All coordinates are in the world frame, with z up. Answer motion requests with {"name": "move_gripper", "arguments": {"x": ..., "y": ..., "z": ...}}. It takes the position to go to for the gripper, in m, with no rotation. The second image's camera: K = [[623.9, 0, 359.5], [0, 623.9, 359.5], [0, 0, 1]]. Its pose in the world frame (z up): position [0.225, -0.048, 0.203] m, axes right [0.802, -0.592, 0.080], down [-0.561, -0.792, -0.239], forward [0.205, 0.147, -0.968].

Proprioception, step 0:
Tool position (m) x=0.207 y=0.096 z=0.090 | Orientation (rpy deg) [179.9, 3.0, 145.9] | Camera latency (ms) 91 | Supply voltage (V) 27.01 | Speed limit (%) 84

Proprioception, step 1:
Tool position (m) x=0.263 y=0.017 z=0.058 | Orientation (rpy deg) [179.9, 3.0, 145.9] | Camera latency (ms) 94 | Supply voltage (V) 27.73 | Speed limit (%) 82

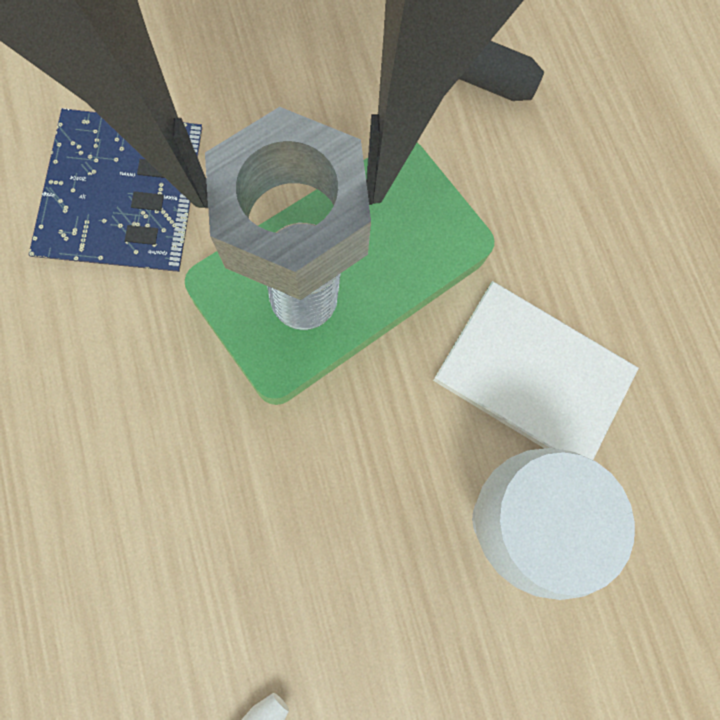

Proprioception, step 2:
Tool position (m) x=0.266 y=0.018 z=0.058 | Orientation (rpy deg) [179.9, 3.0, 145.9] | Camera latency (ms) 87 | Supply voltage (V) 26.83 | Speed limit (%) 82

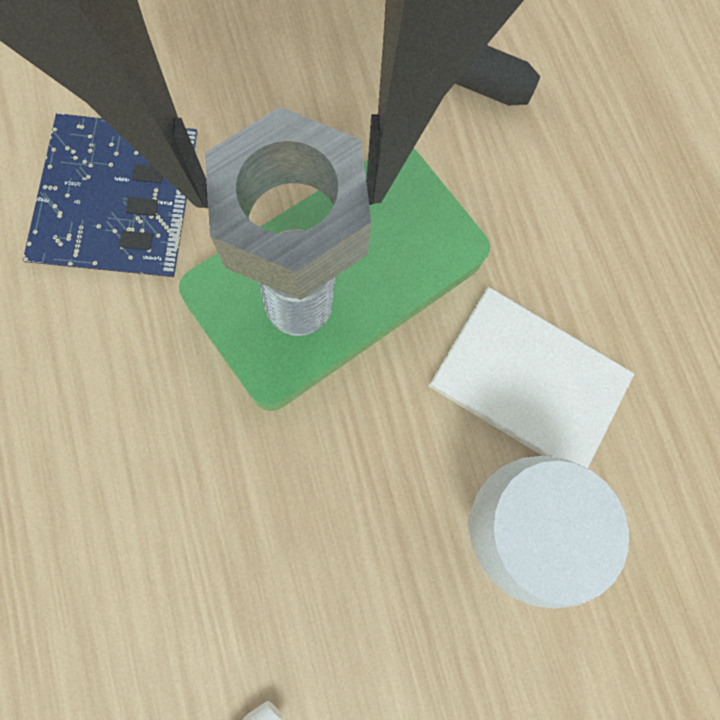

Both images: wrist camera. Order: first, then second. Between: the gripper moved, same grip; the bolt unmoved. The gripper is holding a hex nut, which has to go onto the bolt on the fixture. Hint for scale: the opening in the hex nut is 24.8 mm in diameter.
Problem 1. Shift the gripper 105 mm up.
{"name": "move_gripper", "arguments": {"x": 0.266, "y": 0.018, "z": 0.163}}
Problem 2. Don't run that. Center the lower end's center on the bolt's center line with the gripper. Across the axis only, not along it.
{"name": "move_gripper", "arguments": {"x": 0.264, "y": 0.014, "z": 0.058}}
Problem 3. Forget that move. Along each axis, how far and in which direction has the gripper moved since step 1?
x=0.003 y=0.001 z=0.000
